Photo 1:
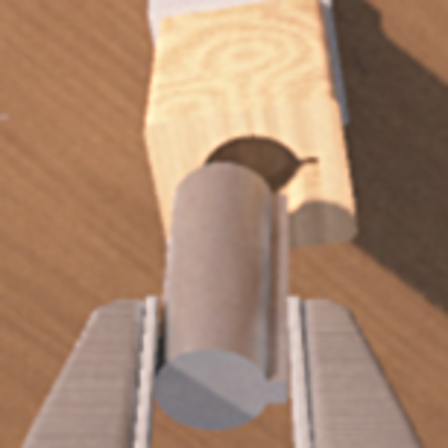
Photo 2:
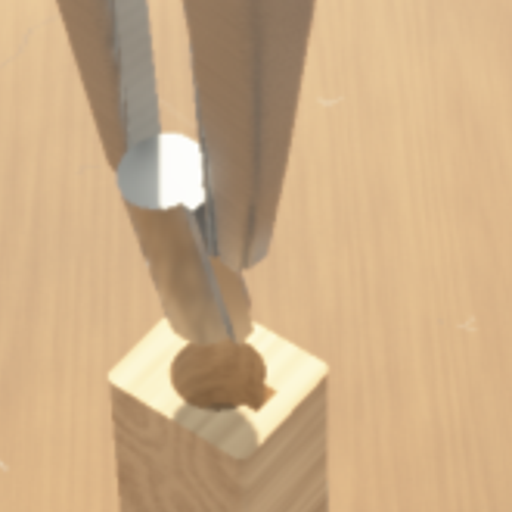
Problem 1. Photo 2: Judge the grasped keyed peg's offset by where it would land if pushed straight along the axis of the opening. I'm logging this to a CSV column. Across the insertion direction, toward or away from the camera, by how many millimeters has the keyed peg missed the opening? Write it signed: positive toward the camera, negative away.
-3.6

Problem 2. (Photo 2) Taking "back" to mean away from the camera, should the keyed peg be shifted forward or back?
forward

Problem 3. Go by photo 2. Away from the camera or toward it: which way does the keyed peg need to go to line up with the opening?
toward

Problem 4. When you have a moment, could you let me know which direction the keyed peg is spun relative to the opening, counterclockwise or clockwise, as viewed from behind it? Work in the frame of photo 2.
Clockwise

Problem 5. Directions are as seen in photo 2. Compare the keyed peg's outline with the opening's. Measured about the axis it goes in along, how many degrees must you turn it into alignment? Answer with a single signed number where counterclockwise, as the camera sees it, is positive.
+10 degrees

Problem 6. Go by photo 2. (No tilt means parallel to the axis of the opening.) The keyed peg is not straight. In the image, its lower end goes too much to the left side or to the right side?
right

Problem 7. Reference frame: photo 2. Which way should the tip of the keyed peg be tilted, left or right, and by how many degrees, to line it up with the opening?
Left, 10 degrees

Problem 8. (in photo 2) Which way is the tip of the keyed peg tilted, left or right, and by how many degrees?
Right, 10 degrees

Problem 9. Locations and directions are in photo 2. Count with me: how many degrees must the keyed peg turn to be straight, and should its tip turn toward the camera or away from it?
6 degrees, toward the camera.

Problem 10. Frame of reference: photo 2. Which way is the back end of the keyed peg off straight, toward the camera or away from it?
Toward the camera, by 6°.

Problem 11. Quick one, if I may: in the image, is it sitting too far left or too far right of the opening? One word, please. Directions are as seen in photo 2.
left
